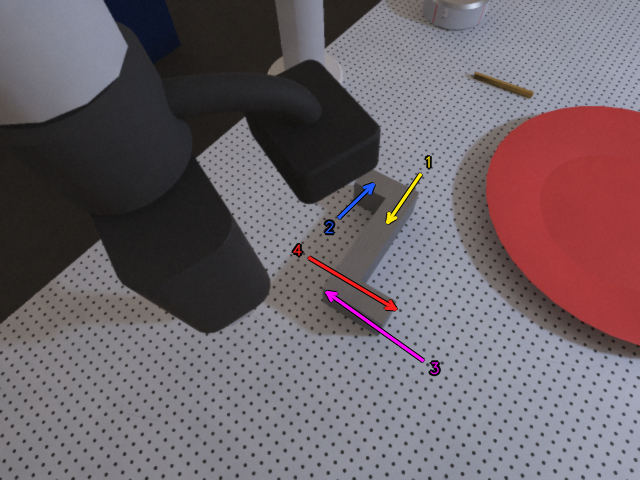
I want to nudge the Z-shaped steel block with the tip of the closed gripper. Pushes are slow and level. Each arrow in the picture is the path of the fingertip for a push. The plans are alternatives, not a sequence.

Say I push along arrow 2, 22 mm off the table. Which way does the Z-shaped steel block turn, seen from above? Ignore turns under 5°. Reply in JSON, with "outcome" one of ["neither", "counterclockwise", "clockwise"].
{"outcome": "clockwise"}

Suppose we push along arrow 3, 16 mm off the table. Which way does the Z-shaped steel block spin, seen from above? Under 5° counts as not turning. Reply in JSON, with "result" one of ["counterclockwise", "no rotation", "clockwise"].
{"result": "clockwise"}

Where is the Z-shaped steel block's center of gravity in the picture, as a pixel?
(372, 246)
